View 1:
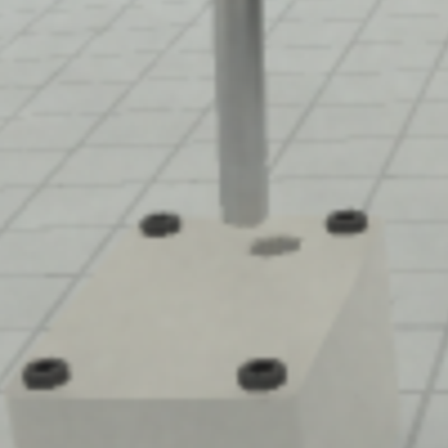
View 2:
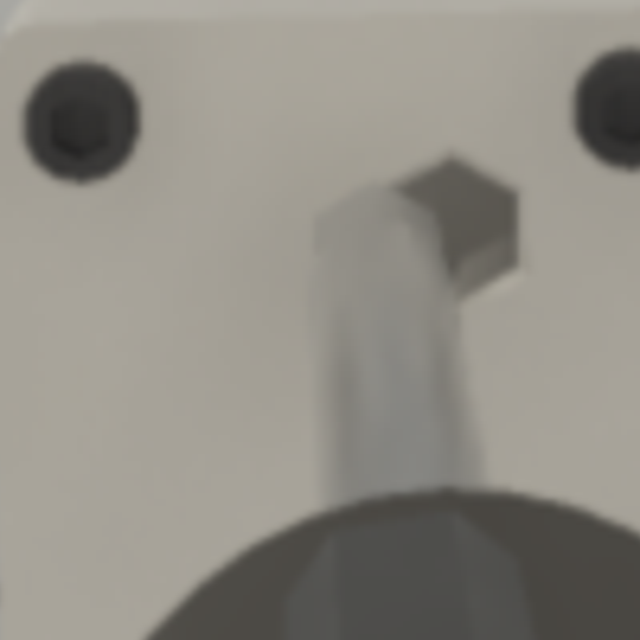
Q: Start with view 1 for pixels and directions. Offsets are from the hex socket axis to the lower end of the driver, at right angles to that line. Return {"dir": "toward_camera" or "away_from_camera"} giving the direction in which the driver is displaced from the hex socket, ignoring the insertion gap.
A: {"dir": "away_from_camera"}
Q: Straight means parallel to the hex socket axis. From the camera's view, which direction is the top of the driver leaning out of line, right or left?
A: Right
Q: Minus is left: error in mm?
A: -4 mm
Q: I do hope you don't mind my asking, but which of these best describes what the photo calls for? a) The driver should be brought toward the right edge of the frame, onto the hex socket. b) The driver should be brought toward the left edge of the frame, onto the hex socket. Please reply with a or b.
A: a
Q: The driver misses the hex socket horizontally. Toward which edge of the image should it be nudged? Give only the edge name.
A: right
